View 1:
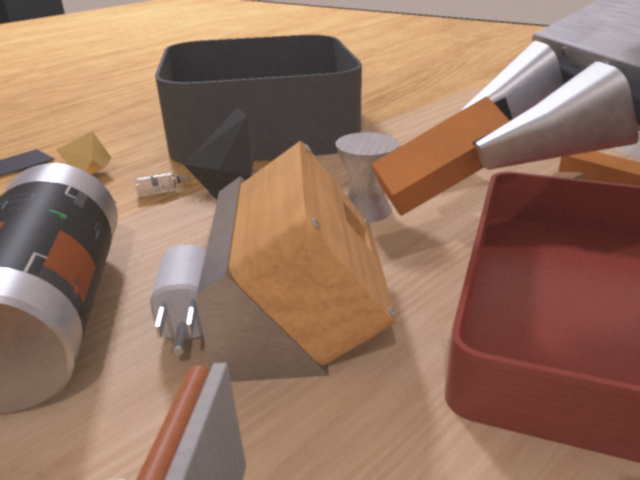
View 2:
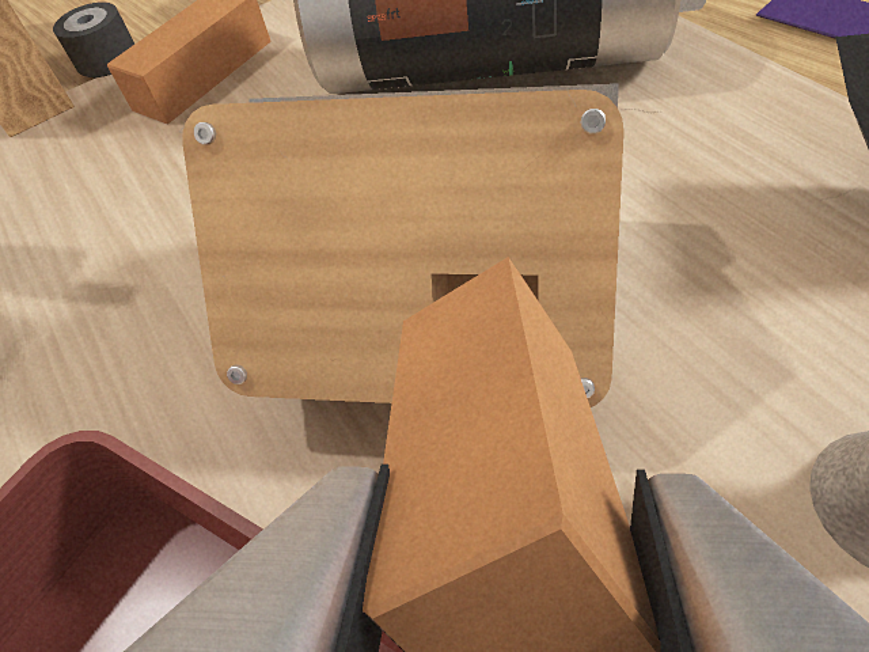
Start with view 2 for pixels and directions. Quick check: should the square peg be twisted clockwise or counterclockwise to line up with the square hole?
clockwise

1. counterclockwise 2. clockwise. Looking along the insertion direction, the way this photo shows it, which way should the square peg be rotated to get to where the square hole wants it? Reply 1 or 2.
2

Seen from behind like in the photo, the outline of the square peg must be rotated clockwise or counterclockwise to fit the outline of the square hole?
clockwise

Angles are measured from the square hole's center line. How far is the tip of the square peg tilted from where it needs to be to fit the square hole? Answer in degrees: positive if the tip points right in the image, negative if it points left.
-11°

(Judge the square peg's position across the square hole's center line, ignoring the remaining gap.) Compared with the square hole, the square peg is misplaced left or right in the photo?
Right

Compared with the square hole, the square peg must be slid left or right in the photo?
Left

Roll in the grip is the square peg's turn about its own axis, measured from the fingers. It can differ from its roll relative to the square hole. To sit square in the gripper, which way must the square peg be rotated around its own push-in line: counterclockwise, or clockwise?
It must be rotated clockwise, by 31 degrees.

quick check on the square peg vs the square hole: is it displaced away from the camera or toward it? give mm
toward the camera, 6.0 mm

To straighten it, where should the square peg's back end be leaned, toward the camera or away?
It should be leaned toward the camera.

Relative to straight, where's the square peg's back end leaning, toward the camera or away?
It's leaning away from the camera.
